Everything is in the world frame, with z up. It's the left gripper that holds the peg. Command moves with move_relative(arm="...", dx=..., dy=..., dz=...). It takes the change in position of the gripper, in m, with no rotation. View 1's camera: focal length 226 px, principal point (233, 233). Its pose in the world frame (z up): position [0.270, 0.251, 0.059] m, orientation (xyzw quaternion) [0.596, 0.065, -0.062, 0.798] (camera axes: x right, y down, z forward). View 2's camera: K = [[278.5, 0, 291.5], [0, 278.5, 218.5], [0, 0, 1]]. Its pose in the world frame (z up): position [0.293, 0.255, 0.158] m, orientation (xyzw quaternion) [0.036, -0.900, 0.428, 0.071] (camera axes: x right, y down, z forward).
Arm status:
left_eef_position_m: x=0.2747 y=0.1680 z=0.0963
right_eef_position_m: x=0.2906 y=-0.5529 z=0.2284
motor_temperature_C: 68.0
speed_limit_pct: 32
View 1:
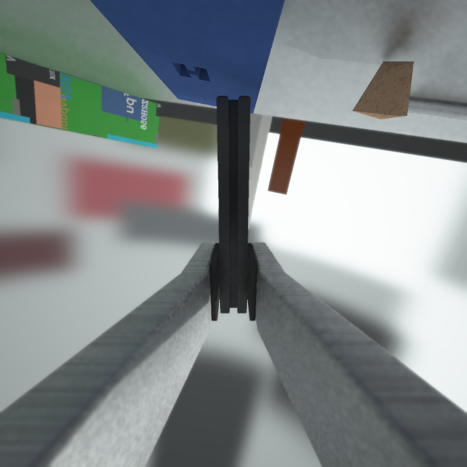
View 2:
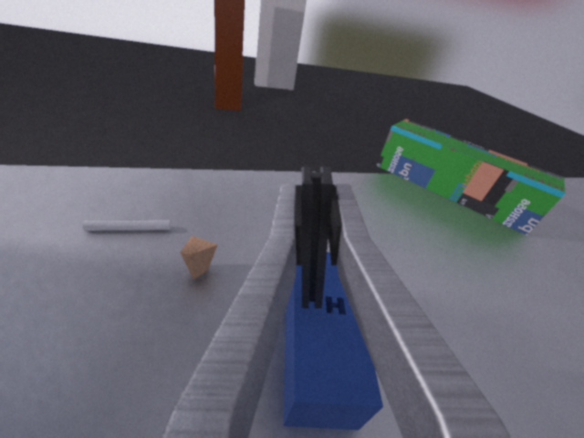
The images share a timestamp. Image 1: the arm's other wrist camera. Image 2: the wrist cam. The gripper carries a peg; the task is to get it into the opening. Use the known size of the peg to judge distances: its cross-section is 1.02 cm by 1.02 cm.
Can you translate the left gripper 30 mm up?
move_relative(arm="left", dx=0.0000, dy=0.0000, dz=0.0300)
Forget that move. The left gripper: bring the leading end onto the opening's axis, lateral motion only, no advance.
move_relative(arm="left", dx=-0.0145, dy=-0.0026, dz=0.0000)
